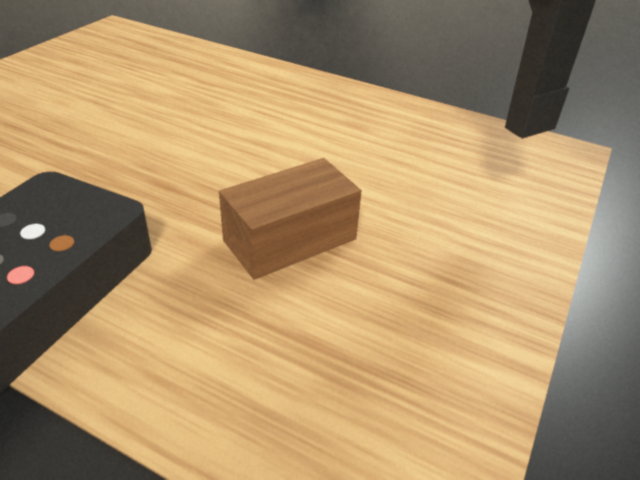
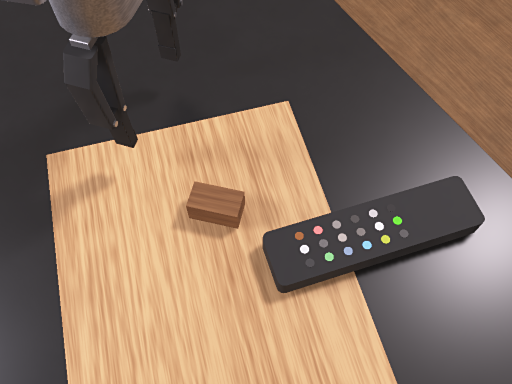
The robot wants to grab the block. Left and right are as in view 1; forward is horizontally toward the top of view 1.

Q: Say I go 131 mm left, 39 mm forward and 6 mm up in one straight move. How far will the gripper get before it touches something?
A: All the way
